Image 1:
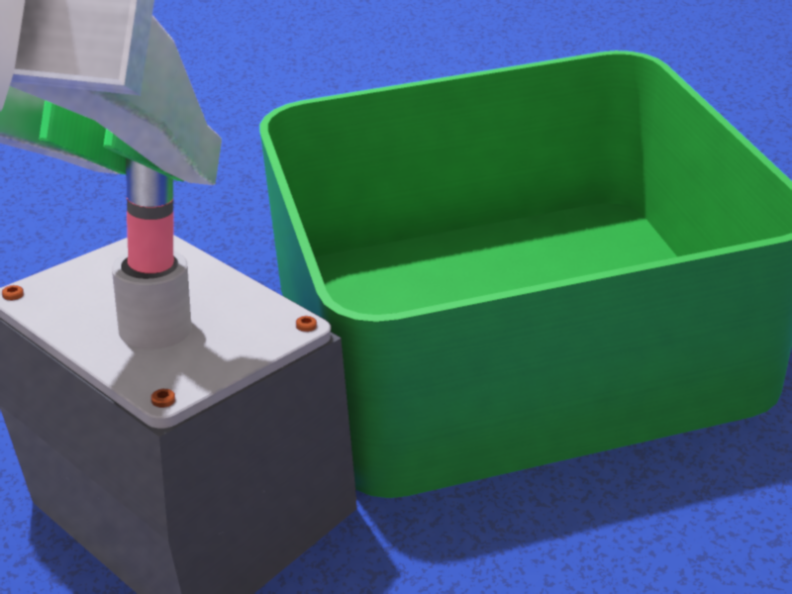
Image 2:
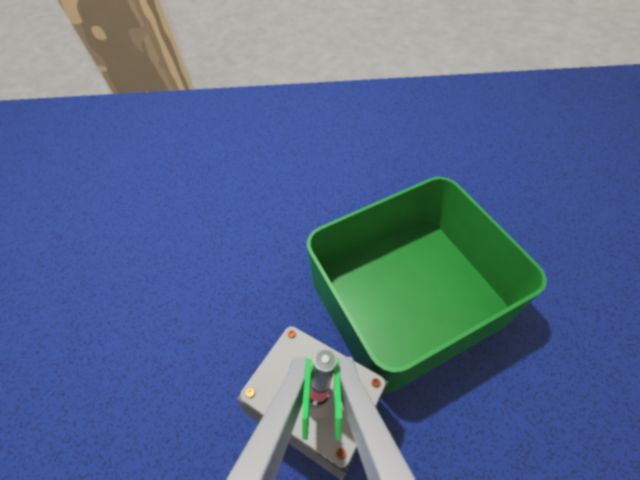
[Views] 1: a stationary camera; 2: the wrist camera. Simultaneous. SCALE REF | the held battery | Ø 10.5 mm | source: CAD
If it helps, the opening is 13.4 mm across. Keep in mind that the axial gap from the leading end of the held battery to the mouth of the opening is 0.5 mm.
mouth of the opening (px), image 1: (149, 264)
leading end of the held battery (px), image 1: (150, 262)
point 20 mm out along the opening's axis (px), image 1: (143, 187)
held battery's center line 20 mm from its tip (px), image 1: (150, 186)
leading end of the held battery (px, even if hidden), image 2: (318, 392)
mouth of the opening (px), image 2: (318, 392)
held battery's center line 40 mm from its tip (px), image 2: (324, 363)
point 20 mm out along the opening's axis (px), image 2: (318, 379)
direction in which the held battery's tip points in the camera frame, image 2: [-0.08, 0.65, 0.75]
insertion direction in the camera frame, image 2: [-0.02, 0.64, 0.77]
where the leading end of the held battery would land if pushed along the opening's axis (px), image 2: (318, 392)
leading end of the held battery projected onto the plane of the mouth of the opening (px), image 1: (150, 264)
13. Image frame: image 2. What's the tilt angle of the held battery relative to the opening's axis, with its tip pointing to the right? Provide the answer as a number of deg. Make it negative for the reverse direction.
-4
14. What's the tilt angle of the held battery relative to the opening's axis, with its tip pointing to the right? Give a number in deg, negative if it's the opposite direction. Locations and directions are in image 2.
-4
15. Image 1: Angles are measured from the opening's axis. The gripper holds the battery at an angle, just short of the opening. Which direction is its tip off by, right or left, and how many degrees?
Left, 4 degrees
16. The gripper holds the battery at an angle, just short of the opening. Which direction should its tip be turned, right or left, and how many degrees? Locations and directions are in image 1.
Right, 4 degrees
